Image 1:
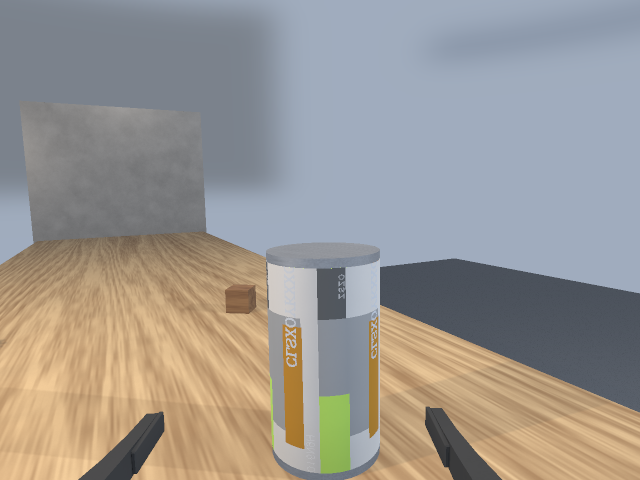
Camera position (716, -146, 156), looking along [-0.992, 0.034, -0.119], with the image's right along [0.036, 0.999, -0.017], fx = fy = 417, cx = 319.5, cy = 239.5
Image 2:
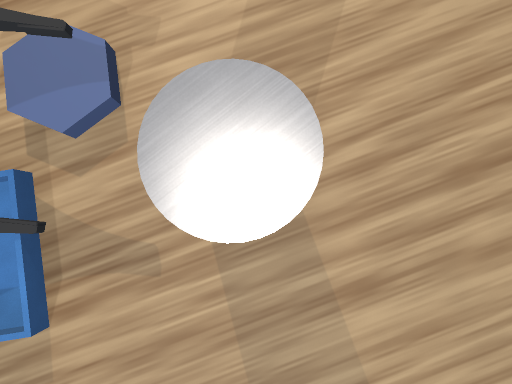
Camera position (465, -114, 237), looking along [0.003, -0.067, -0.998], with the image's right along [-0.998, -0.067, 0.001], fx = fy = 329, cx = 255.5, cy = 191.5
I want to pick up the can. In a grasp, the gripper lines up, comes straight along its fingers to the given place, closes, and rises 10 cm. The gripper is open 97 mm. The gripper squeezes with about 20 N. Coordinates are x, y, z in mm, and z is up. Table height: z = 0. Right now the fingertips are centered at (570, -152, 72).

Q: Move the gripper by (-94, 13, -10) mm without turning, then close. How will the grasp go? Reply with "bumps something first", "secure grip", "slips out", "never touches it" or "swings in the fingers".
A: secure grip

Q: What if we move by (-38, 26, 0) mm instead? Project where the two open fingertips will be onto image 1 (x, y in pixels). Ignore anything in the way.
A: (248, 373) and (457, 369)

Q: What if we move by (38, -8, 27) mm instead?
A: (82, 407) and (437, 400)

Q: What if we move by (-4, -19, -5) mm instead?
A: (116, 429) and (371, 424)
